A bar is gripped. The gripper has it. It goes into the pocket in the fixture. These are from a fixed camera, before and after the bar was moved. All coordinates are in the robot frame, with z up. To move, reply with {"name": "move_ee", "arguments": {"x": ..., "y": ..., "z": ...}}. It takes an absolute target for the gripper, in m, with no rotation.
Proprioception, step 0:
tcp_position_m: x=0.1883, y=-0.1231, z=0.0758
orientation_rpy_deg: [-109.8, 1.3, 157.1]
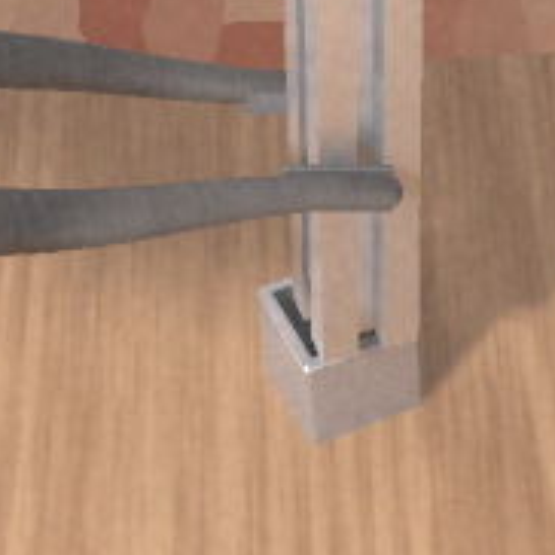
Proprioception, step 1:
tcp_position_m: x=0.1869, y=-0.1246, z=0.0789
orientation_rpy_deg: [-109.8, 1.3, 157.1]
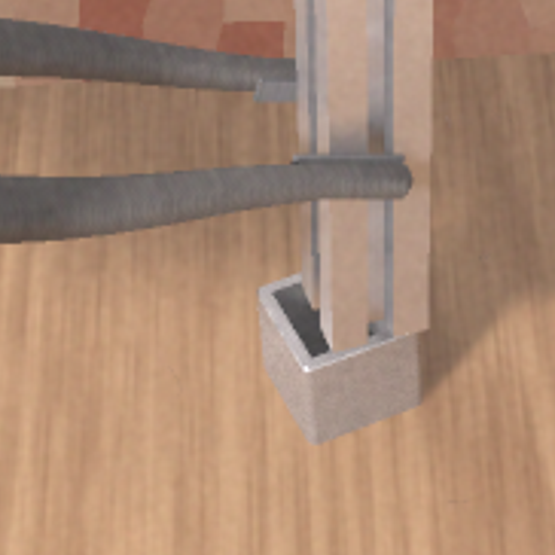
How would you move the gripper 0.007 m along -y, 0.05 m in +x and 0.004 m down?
{"name": "move_ee", "arguments": {"x": 0.2369, "y": -0.1316, "z": 0.0749}}
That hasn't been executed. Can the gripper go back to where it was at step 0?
{"name": "move_ee", "arguments": {"x": 0.1883, "y": -0.1231, "z": 0.0758}}
